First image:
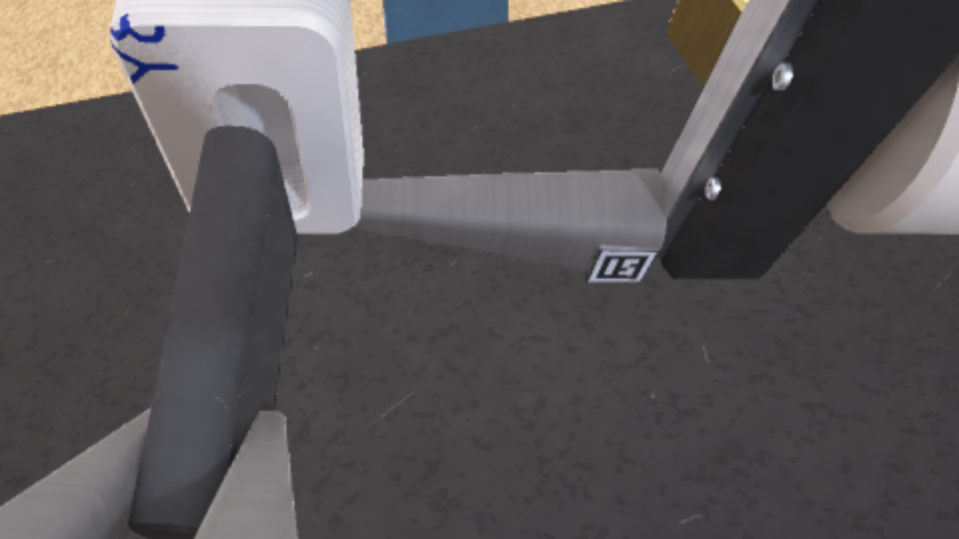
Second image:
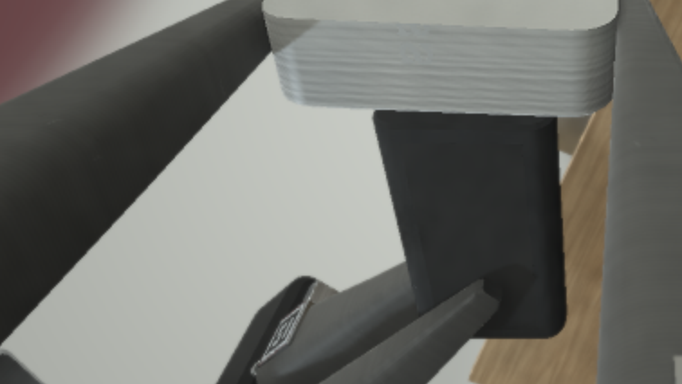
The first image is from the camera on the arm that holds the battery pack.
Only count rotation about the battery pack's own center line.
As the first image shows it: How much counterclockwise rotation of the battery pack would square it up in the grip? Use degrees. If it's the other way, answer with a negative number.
-2

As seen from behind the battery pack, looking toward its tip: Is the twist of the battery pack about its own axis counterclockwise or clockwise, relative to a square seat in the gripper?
Counterclockwise

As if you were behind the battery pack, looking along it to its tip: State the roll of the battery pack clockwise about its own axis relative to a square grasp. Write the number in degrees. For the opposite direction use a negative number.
-2
